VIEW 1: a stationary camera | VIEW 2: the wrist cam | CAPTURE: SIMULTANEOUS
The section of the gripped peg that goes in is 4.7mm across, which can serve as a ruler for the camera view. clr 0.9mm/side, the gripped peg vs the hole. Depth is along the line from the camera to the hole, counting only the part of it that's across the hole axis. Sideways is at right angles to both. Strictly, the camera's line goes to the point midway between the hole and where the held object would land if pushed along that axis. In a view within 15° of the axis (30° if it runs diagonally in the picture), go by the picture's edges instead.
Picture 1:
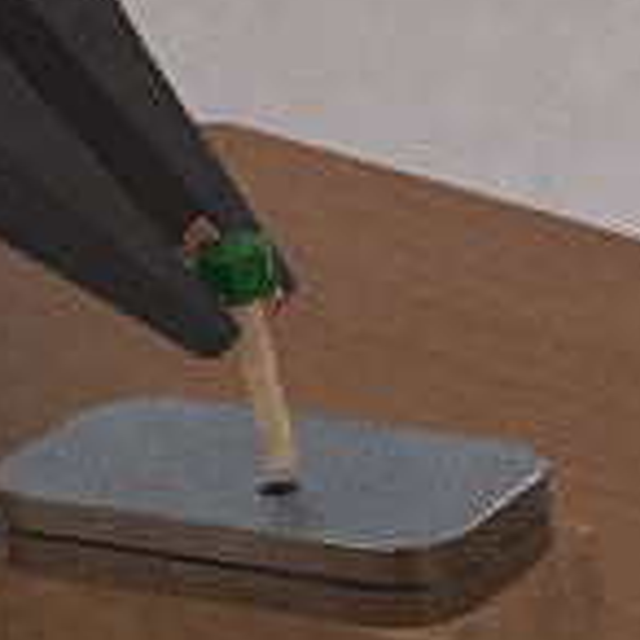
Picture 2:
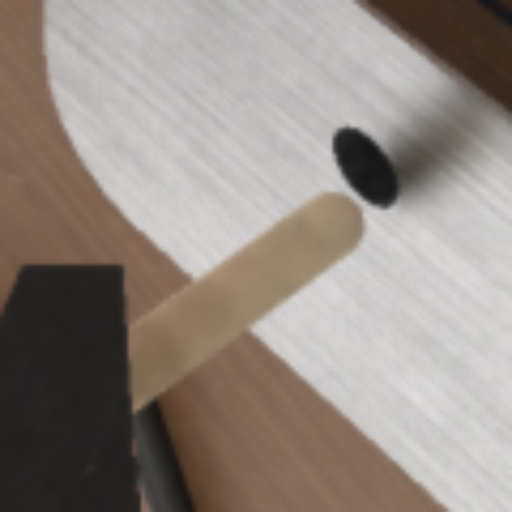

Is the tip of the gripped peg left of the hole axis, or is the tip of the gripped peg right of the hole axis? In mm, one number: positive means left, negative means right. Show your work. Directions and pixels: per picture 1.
Tip at (284, 472), hole at (280, 489)
Gap along the axis ≈ 1.5 mm
Pushed straight in, it lands at (286, 482)
Its miss has a component of 7.1 px right
Scale that way ≈ 6.47 px/mm
Offset = 7.1 / 6.47 = 1.1 mm
=> -1.1

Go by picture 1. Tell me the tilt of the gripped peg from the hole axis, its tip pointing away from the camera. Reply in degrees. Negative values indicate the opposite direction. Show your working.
Tip at (284, 472)
30 mm back along its center line: (240, 289)
If it were straight, that would be at (256, 285)
The difference has a component of 1.5 px toward the camera
At about 2.17 px/mm, that's 1.5 / 2.17 = 0.7 mm
Its rear end leans asin(0.7 / 30) = 1° that way, so its tip points away from the camera
=> +1

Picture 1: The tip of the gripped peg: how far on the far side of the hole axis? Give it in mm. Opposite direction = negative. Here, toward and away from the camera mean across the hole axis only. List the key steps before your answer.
Picture 1: tip at (284, 472), hole at (280, 489)
Picture 2: tip at (353, 209), hole at (365, 167)
Let g be the gap along the axis, d the offset away from picture 1's camera, and s the offset to the right in picture 1
s ≈ 1.1 mm
In picture 1 it looks 2.4 mm out along the axis: 0.93 g + 0.37 d = 2.4
In picture 2 it looks 2.0 mm across the axis (down is positive): 0.91 d - 0.42 s = 2.0
Solving: g = 1.5 mm, d = 2.7 mm
=> +2.7

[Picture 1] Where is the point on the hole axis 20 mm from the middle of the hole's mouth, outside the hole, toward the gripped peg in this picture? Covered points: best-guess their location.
(261, 366)

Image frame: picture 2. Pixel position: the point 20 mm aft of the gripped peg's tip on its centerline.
(151, 355)

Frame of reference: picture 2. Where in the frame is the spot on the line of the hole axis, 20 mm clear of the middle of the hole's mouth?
(151, 314)

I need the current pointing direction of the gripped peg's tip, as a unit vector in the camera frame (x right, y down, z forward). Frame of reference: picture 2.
[0.68, -0.42, 0.60]

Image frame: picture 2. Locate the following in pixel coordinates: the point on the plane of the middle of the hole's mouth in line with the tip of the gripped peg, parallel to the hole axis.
(368, 199)

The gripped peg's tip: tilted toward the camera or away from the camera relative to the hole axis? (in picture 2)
away

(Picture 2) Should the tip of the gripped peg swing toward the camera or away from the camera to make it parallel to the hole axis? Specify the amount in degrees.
toward, 5°
